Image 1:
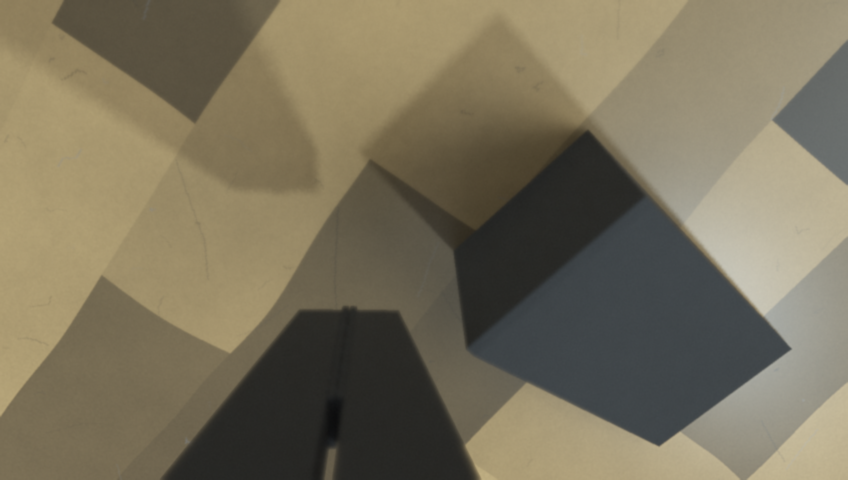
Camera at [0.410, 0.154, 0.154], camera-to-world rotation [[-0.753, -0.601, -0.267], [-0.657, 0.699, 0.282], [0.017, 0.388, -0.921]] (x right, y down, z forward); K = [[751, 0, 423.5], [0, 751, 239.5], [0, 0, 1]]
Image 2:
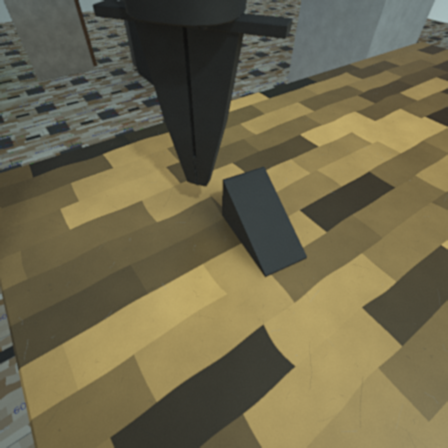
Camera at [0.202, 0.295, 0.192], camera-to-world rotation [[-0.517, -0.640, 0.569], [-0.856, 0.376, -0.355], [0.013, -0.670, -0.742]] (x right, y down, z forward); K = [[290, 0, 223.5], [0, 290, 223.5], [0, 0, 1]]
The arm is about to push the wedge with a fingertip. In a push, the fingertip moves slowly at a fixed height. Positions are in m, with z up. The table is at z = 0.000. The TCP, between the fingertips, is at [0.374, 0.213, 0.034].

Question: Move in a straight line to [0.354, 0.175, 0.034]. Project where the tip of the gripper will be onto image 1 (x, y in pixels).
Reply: [577, 249]

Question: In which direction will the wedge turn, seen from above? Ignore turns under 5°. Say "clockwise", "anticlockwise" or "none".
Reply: clockwise

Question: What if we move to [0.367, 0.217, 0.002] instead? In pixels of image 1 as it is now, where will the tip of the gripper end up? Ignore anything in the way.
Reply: [375, 289]

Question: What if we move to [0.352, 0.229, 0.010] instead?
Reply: [390, 377]

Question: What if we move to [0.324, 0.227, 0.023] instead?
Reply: [495, 479]
